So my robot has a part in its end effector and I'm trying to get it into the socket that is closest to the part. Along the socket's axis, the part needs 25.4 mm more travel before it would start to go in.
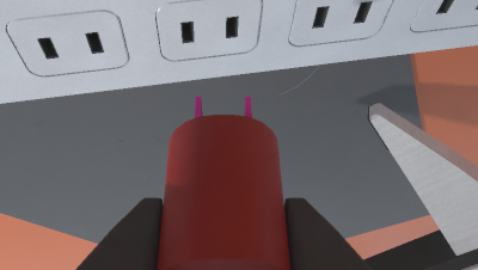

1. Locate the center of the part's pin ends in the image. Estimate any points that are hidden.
(223, 105)

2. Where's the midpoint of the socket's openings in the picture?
(209, 30)

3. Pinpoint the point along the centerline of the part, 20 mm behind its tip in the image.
(223, 162)

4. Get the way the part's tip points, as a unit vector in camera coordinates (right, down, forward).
[0.00, -0.79, 0.61]

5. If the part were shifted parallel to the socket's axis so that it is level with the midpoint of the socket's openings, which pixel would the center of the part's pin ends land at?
(208, 30)

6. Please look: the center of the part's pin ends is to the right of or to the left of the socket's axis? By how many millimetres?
0.4 mm left

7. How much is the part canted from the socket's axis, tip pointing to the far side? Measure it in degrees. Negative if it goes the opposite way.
14.8

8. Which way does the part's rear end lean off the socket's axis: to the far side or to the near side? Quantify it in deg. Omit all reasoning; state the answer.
14.8° to the near side

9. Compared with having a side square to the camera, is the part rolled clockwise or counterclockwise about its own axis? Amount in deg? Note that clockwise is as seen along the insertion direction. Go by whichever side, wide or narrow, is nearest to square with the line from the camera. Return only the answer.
0.1° clockwise

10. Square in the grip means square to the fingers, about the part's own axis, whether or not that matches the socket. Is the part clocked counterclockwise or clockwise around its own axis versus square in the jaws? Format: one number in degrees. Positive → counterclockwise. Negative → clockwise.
0.0

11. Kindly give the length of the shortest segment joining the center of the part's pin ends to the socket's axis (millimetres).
0.4
